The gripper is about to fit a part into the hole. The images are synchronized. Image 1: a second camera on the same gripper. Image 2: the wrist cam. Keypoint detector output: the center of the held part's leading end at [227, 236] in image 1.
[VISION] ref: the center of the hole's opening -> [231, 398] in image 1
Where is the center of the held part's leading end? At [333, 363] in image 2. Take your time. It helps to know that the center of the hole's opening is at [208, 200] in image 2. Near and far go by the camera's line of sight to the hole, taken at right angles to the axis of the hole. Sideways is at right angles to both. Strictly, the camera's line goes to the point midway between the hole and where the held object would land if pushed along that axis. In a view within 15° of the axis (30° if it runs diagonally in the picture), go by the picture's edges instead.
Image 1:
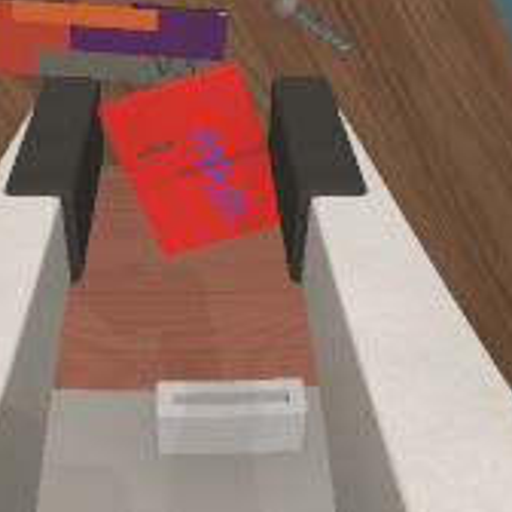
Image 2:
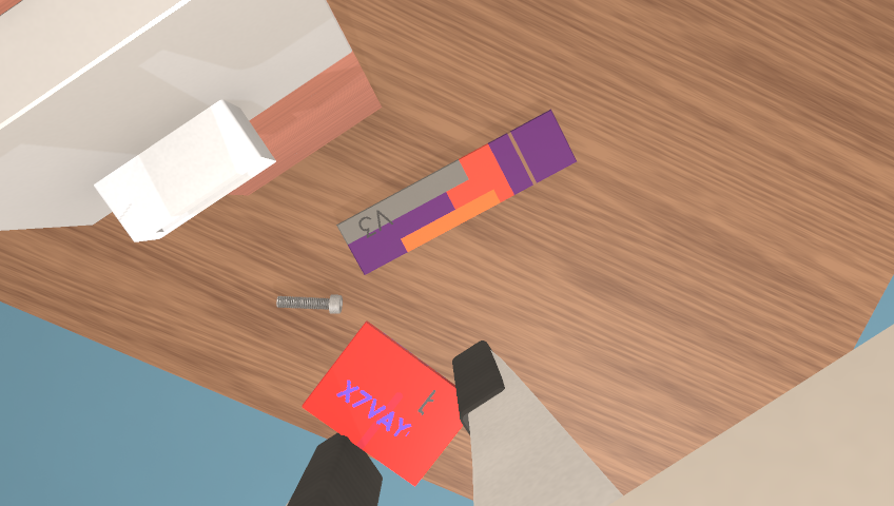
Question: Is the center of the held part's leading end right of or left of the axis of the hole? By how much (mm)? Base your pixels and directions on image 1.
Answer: left, 2 mm
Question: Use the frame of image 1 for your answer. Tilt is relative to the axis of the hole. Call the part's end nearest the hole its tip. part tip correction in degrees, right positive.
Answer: -20
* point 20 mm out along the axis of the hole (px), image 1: [234, 334]
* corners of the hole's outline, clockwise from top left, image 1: [172, 393], [288, 389], [289, 401], [172, 405]
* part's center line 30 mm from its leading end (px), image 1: [170, 95]
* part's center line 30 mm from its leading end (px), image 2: [440, 439]
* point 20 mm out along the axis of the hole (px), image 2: [261, 276]
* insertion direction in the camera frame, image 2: [-0.54, -0.83, -0.09]
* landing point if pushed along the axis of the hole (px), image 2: [216, 194]
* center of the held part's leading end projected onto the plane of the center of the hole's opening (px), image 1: [220, 397]
